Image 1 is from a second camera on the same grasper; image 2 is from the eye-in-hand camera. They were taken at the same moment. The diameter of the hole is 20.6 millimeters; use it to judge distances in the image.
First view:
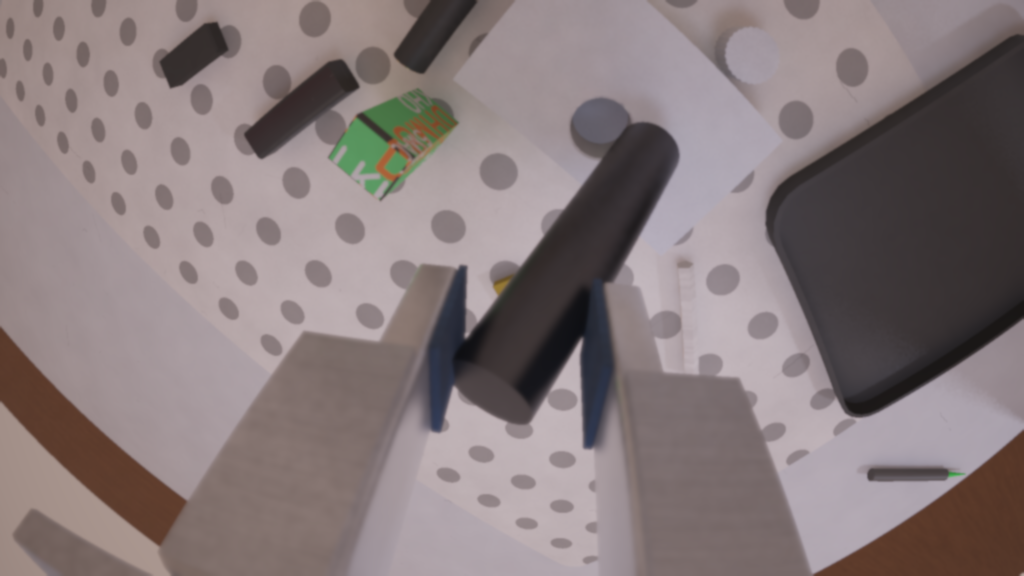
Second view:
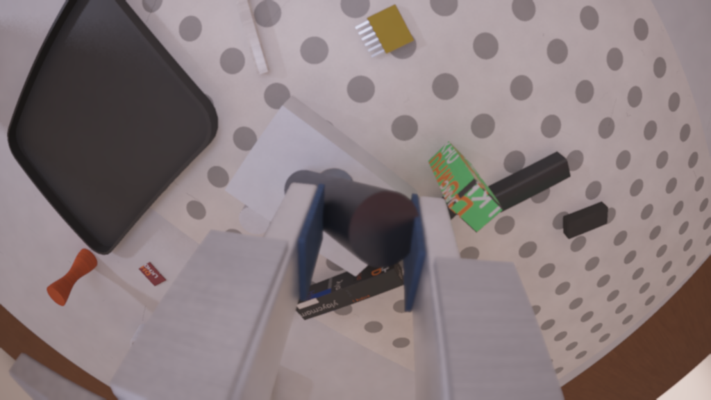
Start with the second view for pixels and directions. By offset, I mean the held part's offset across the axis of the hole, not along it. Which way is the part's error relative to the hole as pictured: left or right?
Left
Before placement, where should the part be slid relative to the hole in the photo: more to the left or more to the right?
It should be slid more to the right.
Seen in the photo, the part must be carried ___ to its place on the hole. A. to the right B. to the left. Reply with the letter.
A
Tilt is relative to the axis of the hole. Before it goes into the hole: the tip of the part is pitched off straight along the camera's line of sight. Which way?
Away from the lens
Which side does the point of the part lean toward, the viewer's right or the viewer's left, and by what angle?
The viewer's left, 17°
